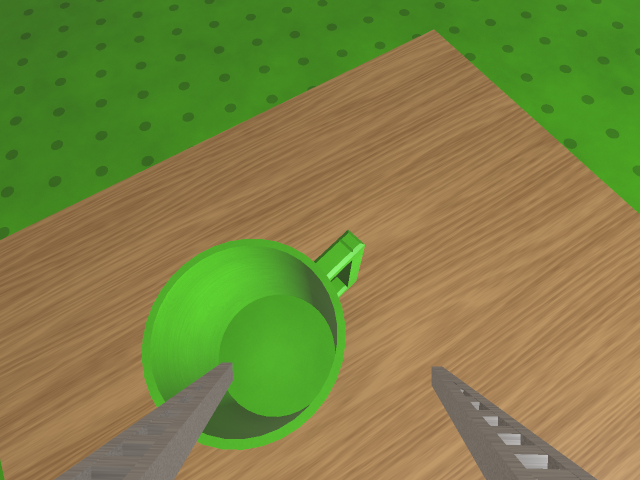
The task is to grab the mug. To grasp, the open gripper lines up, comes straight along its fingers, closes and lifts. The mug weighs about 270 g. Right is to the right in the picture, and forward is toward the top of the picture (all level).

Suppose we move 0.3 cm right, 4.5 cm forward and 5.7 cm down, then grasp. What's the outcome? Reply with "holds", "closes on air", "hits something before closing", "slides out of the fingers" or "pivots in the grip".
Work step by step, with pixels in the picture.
Open fingertips: (271, 292) and (401, 294)
Their height above the table: 4.9 cm
Way in: clear.
The fingers overlap it by 5.7 cm from their tips.
Width at the pads: 1.5 cm
Once gripped, the pads press on it about 10° from head-on.
Weight: about 270 g
Center of mass: (274, 338)
The pads can hold that.
Answer: holds
